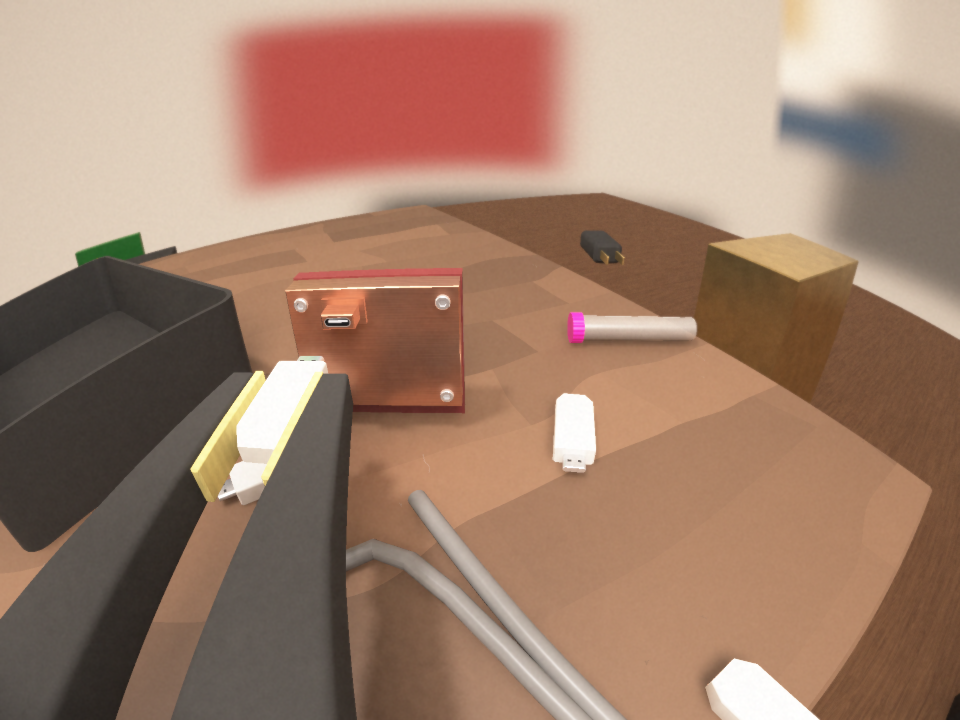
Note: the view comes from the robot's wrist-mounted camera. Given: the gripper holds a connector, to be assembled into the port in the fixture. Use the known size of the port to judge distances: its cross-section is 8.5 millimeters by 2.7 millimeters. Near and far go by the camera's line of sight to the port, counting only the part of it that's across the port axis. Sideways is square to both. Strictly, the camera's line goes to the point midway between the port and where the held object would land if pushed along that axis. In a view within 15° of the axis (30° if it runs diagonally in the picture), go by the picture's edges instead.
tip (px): (311, 359)
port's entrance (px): (337, 322)
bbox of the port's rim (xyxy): [325, 318, 349, 326]
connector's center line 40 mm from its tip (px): (261, 448)
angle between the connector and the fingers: 0°
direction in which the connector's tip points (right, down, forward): [0.00, -0.51, 0.86]
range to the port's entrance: 15.1 cm
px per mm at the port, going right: 3.0
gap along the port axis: 17.7 mm
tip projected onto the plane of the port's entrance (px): (328, 331)
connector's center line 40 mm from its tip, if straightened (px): (261, 448)

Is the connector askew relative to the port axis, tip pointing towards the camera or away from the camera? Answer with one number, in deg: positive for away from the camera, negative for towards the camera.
0

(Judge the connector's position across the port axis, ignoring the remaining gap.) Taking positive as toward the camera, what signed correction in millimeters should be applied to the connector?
+4.9 mm

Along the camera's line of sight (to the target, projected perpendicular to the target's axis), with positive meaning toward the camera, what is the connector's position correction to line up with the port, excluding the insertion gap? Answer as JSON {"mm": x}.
{"mm": 4.9}
